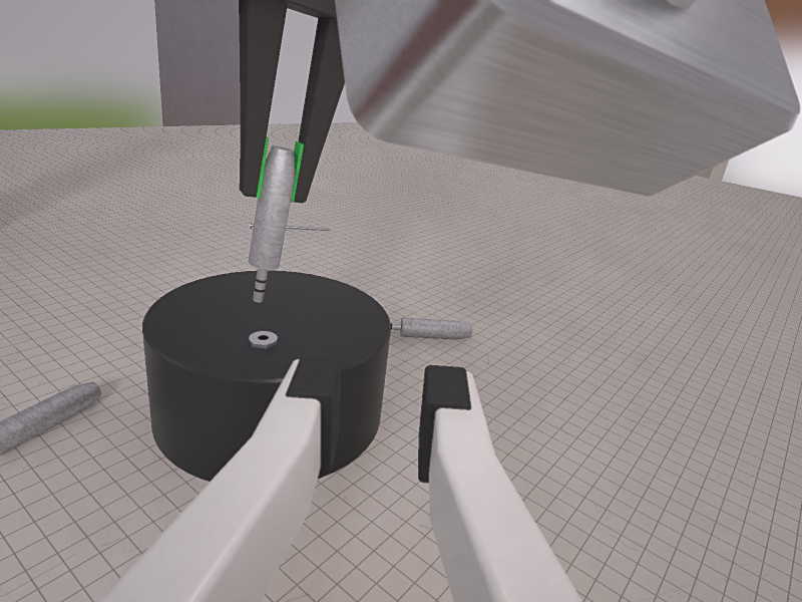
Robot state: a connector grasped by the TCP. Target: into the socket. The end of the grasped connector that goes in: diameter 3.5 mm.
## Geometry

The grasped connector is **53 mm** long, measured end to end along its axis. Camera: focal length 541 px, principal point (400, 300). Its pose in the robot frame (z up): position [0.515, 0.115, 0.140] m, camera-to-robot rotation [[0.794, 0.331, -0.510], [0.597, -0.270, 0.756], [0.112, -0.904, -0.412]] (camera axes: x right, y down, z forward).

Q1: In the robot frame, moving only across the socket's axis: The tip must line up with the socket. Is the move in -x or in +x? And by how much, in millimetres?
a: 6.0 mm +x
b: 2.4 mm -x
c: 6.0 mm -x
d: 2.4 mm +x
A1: a
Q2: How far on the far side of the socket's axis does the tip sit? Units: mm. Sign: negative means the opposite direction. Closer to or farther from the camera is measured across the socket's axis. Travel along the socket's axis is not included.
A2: 6.2
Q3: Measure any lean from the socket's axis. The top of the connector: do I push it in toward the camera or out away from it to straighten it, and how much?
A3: In toward the camera, 2 degrees
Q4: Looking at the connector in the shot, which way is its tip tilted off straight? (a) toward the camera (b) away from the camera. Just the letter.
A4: a
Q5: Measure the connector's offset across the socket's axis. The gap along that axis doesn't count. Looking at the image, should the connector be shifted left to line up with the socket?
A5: No
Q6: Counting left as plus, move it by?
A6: -2.0 mm
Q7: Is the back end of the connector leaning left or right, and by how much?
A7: Right, 8°
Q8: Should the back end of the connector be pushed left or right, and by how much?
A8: Left, 8°
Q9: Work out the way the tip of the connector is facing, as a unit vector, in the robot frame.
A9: [-0.06, -0.13, -0.99]
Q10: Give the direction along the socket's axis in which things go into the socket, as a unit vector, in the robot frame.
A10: [0.00, 0.00, -1.00]
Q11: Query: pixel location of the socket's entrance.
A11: (263, 337)
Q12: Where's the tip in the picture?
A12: (257, 301)
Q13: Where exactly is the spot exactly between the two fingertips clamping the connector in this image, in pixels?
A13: (273, 198)
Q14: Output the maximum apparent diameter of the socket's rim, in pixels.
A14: 11
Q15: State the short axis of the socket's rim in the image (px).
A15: 5
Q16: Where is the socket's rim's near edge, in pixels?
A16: (263, 340)
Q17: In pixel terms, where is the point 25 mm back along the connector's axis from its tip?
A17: (268, 233)
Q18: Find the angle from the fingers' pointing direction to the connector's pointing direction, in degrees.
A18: 0
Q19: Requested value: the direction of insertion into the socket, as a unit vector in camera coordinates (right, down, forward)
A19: [-0.11, 0.90, 0.41]
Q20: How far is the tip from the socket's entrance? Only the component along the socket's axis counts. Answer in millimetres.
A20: 10.9 mm
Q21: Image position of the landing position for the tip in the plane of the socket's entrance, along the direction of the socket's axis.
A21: (257, 329)
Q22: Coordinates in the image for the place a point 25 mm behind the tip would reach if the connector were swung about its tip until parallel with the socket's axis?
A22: (257, 232)
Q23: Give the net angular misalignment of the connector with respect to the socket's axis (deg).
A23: 8
